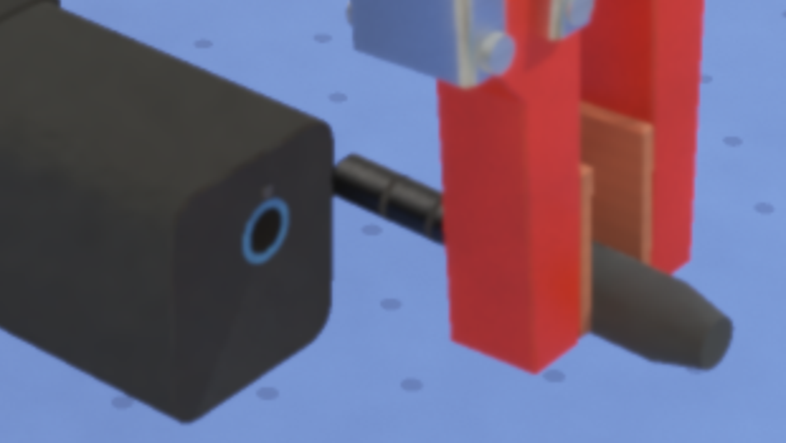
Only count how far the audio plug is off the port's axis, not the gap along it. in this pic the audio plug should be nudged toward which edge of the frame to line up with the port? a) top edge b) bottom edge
b
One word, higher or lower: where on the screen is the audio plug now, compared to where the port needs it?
higher
